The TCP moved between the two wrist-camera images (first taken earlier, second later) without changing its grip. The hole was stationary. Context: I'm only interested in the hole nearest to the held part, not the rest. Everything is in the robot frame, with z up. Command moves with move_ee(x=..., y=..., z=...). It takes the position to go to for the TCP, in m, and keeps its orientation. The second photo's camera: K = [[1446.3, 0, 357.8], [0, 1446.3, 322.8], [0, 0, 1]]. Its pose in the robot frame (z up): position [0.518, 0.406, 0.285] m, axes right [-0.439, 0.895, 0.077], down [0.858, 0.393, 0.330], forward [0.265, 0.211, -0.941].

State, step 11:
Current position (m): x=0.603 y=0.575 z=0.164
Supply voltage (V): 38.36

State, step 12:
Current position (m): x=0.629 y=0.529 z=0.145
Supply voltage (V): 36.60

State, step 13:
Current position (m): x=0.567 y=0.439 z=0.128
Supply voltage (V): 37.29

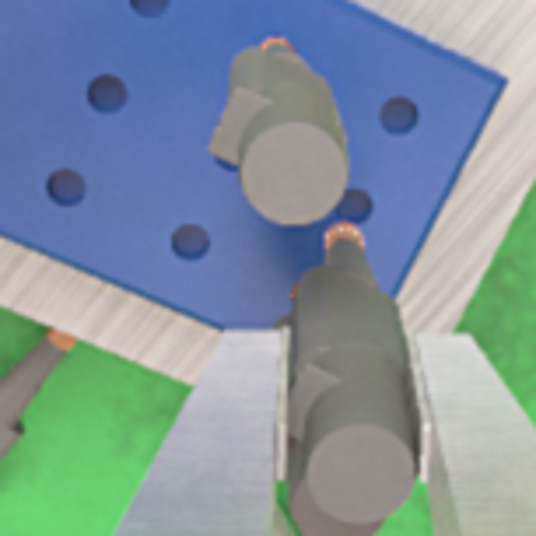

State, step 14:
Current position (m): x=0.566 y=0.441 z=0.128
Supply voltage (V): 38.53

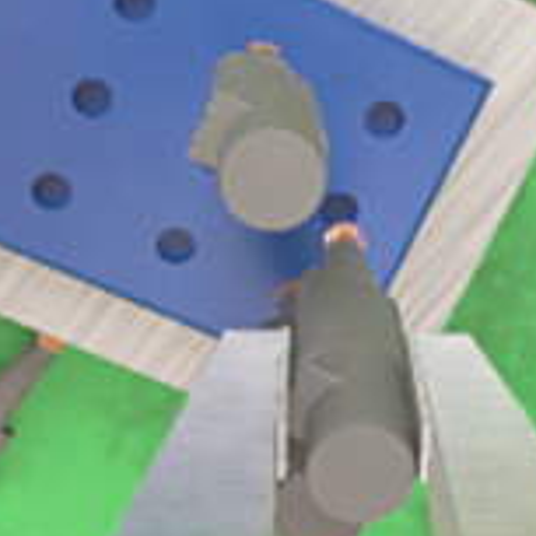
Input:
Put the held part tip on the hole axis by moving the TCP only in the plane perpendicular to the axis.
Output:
move_ee(x=0.564, y=0.440, z=0.128)
